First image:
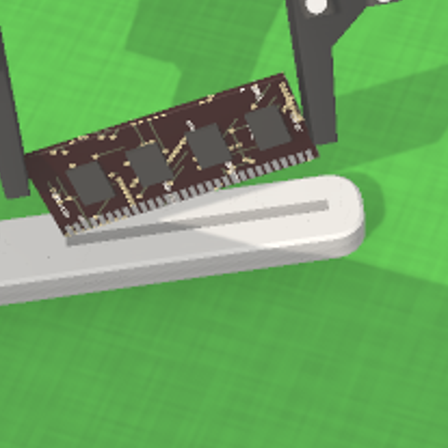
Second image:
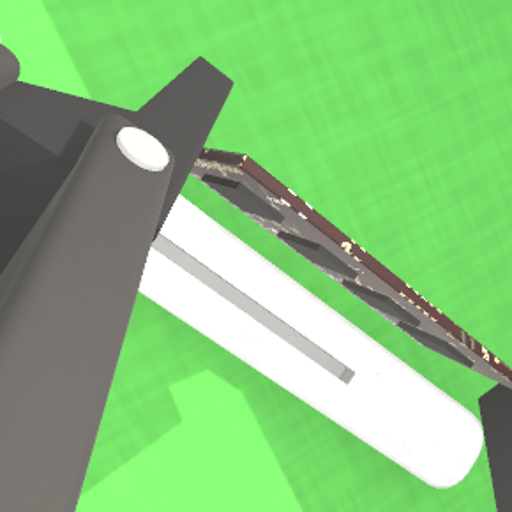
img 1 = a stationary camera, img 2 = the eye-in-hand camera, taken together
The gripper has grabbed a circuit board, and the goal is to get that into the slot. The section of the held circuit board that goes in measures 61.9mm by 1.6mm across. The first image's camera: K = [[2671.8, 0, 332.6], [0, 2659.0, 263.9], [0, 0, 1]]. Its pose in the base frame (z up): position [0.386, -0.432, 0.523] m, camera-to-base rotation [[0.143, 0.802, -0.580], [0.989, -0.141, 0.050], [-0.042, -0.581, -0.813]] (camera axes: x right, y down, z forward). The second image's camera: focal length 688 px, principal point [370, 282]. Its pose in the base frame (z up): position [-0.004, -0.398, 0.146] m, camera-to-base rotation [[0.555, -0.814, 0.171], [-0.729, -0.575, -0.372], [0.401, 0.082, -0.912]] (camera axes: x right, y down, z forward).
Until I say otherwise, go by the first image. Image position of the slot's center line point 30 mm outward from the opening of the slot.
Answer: [186, 146]
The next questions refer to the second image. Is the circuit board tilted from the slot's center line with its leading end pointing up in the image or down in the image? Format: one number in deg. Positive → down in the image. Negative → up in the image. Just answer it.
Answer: -8.0
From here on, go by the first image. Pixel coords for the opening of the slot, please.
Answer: [197, 222]
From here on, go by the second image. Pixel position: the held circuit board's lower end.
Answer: [311, 258]
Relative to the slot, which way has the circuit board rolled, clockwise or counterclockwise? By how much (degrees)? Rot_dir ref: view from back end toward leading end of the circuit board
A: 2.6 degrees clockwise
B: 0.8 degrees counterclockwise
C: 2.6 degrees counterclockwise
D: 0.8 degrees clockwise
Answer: C
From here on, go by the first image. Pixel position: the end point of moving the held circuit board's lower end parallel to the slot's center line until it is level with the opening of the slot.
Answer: [200, 261]
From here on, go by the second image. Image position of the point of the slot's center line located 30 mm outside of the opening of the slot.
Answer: [276, 315]
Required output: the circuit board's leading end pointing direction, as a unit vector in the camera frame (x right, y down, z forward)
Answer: [-0.53, -0.21, 0.82]
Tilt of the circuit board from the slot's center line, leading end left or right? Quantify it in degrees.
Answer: left, 8.9 degrees
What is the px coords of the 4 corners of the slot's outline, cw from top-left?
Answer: [102, 191], [356, 372], [347, 385], [91, 205]
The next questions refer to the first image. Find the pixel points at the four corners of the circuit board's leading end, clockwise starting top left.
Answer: [68, 231], [314, 154], [315, 159], [69, 236]
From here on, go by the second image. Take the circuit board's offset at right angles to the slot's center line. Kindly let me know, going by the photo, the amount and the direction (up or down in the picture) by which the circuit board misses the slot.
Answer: Up, 8.8 mm
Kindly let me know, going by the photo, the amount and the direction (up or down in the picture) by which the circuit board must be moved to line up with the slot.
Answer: Down, 8.8 mm
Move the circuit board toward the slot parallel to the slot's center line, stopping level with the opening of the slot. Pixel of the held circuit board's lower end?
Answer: [270, 251]
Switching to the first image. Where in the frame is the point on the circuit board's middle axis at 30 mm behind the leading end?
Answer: [151, 117]
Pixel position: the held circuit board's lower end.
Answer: [191, 195]
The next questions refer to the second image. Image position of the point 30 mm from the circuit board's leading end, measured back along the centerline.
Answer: [415, 299]
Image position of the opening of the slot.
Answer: [235, 296]
